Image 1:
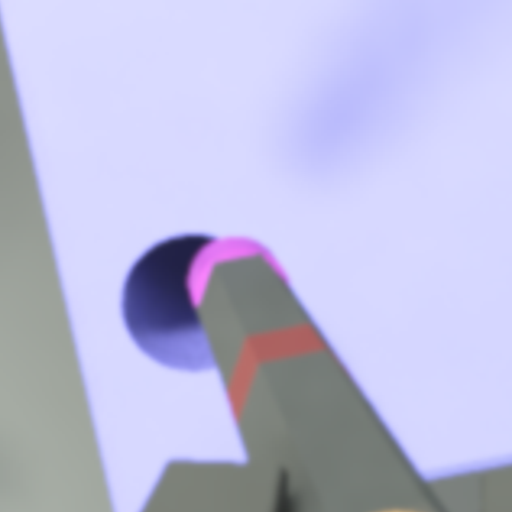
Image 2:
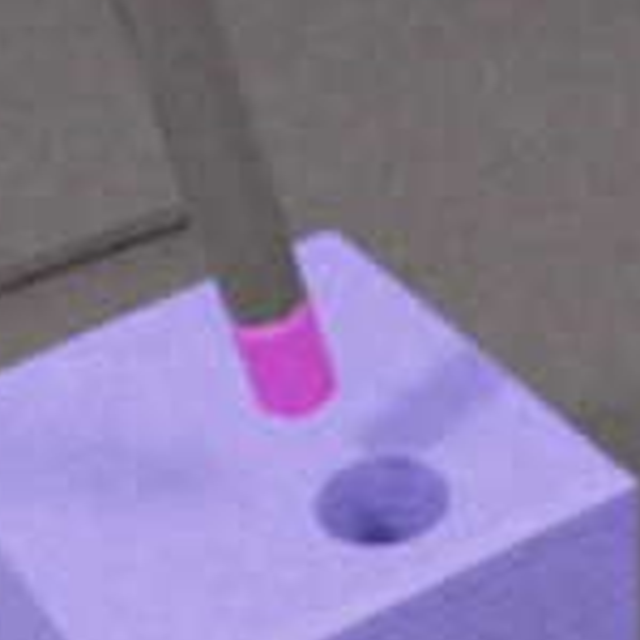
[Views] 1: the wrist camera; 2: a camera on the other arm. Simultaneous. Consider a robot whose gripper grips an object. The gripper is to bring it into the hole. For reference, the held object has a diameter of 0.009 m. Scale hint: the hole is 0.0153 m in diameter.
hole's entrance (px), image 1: (193, 303)
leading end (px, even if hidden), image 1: (235, 279)
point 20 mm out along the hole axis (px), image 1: (187, 360)
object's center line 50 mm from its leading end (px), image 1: (283, 374)
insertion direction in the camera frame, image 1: [-0.11, -0.25, 0.96]
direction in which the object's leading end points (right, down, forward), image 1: [-0.19, -0.12, 0.97]
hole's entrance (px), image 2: (381, 500)
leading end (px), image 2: (299, 398)
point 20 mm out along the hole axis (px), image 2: (363, 355)
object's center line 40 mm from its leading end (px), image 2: (186, 72)
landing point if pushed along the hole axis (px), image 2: (315, 494)
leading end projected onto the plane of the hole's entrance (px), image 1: (236, 245)

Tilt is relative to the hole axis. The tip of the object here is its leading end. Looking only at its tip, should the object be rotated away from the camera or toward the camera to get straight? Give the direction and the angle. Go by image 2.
Away from the camera, 3°

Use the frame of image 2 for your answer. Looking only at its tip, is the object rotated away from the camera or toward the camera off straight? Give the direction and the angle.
Toward the camera, 3°

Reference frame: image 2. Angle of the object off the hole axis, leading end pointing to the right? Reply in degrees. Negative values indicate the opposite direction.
8

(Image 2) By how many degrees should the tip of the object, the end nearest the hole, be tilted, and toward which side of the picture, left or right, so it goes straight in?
8° to the left

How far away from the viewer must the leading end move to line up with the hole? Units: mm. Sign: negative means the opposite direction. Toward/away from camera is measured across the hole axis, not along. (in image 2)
-3

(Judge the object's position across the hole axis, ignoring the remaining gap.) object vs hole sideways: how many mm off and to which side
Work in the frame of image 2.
7 mm, left

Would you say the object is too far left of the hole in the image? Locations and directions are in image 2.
Yes
